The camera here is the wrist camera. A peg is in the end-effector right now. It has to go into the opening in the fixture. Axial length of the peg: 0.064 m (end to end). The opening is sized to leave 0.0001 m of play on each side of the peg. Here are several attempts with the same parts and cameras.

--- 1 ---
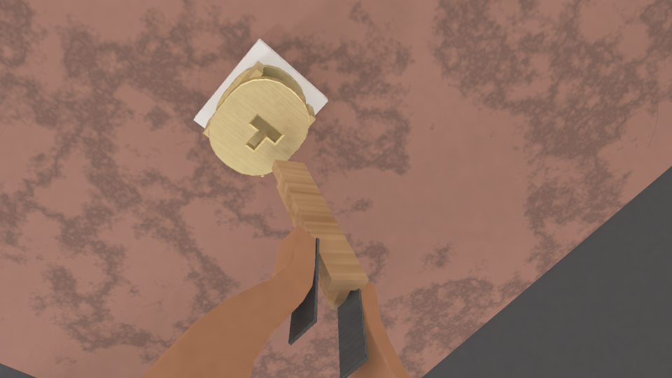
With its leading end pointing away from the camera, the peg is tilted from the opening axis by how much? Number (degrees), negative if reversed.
-10
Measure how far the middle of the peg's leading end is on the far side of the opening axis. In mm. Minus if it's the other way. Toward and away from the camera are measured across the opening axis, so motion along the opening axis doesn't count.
11.4
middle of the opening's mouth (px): x=260, y=137
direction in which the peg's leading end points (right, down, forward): [-0.35, -0.58, 0.74]

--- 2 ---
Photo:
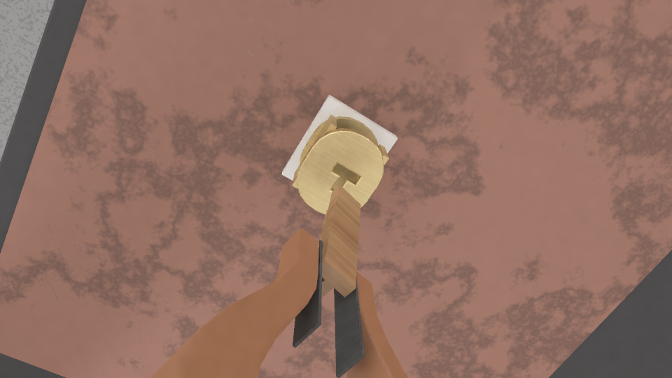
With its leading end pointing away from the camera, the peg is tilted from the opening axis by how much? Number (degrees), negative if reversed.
3
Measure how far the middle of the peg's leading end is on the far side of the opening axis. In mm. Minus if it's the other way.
3.0
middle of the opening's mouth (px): x=341, y=181
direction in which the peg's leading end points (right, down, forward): [0.07, -0.35, 0.93]

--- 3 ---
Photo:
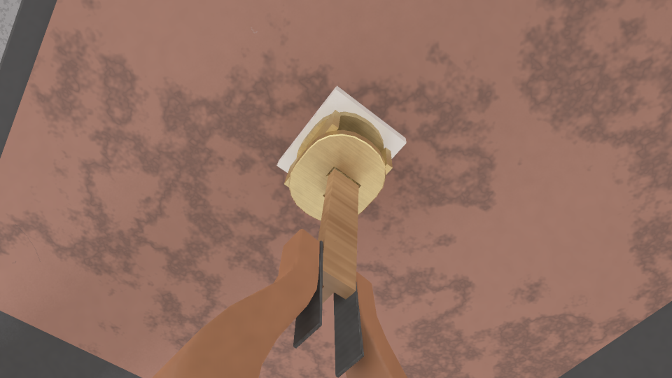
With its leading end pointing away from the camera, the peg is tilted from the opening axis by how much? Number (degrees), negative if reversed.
0
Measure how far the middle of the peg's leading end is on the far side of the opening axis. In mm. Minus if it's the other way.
0.0
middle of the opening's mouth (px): x=337, y=187
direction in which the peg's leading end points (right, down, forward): [0.06, -0.48, 0.87]

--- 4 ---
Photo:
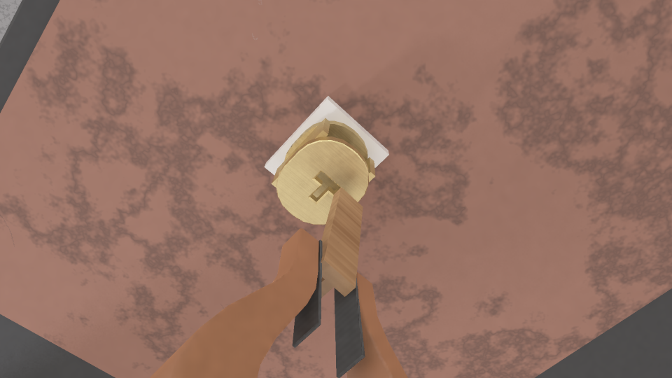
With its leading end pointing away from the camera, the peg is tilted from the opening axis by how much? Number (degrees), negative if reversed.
7
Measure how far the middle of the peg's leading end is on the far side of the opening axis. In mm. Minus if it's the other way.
1.9
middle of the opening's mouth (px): x=322, y=190
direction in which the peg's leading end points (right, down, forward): [0.09, -0.33, 0.94]

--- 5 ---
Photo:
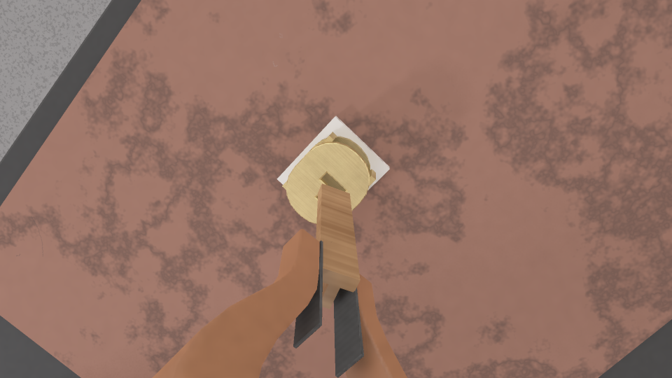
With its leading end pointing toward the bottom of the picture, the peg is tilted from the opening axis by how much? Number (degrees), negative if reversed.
-9
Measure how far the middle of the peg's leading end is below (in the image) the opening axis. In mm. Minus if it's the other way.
-2.8
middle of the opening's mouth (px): x=327, y=191
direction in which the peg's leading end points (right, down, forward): [-0.02, -0.38, 0.92]
